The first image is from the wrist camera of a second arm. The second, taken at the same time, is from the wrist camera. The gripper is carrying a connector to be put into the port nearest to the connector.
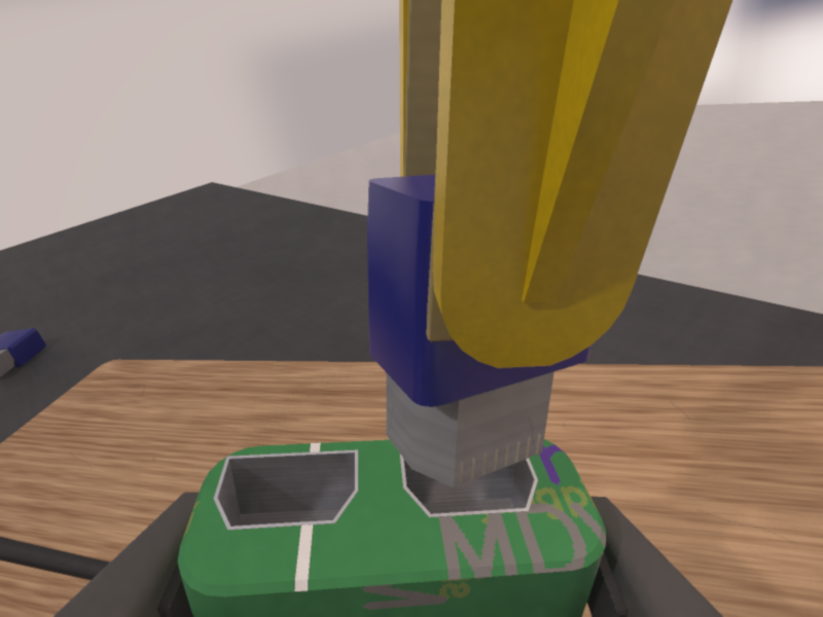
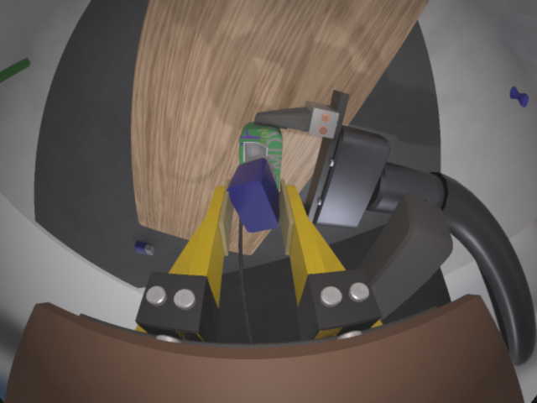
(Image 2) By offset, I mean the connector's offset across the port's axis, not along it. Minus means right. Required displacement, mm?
5.5 mm
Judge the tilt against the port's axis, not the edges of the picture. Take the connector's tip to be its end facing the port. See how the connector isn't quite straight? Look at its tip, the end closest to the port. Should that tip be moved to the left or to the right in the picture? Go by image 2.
Left
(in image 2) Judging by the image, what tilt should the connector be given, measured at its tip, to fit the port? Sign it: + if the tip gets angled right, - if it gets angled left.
-5°
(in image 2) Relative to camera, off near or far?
Far
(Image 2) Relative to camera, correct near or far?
Near
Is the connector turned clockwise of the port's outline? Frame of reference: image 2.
No.
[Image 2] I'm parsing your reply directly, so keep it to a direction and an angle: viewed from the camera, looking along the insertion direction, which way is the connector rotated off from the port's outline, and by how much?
counterclockwise 22°
